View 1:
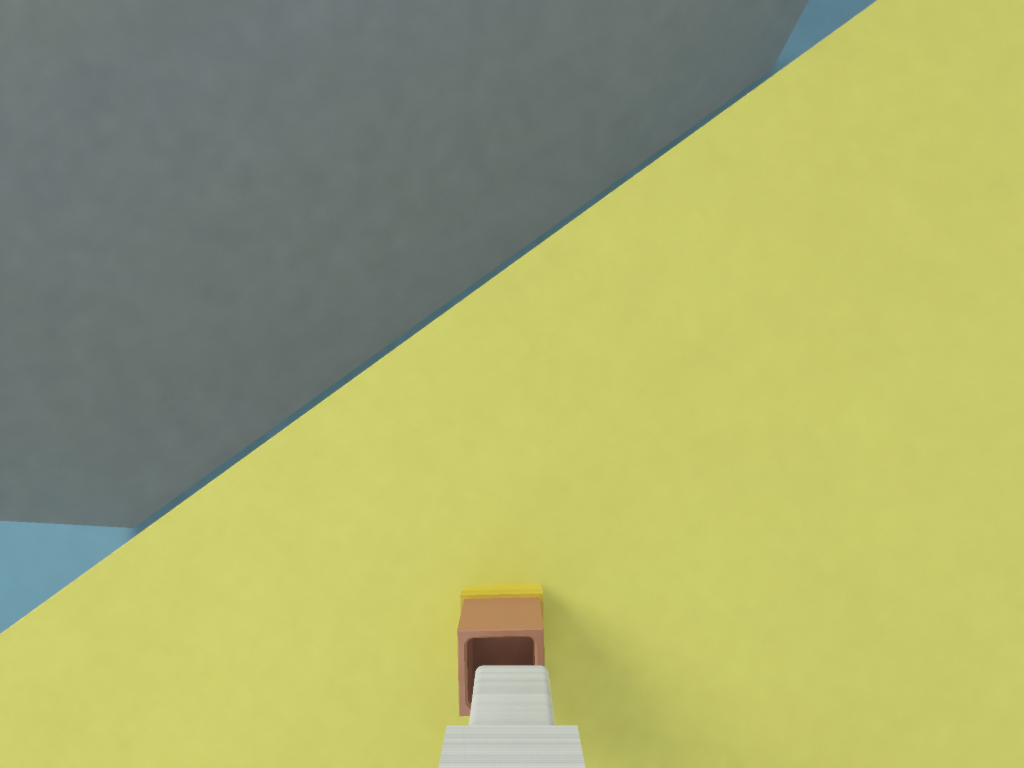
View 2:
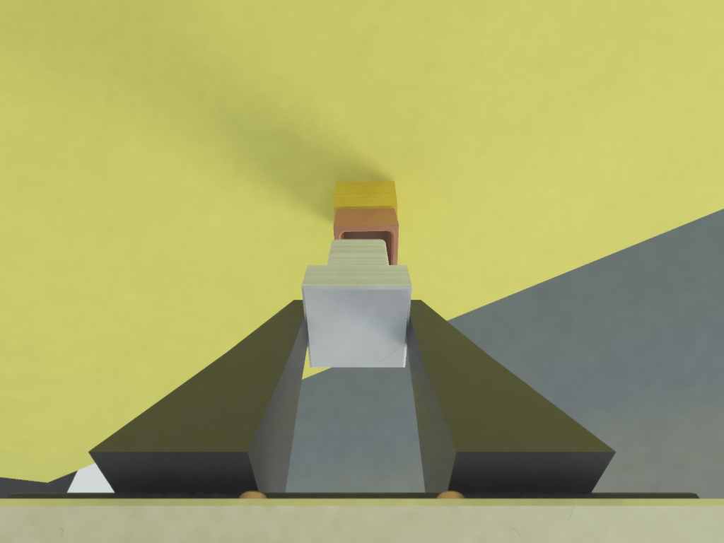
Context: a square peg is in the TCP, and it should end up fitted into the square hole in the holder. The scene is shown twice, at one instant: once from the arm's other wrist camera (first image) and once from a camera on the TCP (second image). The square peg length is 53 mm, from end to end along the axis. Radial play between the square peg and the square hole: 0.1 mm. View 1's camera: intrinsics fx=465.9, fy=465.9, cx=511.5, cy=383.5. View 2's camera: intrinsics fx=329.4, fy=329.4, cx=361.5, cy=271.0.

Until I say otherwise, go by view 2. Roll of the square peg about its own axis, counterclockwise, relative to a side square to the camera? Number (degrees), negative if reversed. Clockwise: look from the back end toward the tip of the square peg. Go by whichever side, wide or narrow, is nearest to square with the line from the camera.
1
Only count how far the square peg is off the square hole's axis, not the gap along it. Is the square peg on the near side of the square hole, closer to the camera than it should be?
Yes
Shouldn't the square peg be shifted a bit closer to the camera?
No
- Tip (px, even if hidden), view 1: [512, 700]
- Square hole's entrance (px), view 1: [501, 672]
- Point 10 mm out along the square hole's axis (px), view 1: [500, 689]
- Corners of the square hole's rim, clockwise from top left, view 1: [466, 639], [534, 638], [535, 706], [467, 707]
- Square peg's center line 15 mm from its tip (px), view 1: [512, 731]
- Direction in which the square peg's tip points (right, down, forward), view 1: [0.00, 0.00, 1.00]
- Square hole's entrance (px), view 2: [366, 255]
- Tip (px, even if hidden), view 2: [358, 262]
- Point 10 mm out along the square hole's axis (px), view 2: [366, 263]
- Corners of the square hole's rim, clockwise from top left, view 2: [340, 232], [391, 231], [390, 276], [343, 277]
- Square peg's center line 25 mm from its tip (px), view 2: [357, 289]
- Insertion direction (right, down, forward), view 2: [0.00, -0.48, 0.88]
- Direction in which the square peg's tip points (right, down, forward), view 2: [0.00, -0.48, 0.88]
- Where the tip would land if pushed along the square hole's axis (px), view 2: [358, 251]
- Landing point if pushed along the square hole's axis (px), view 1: [512, 678]
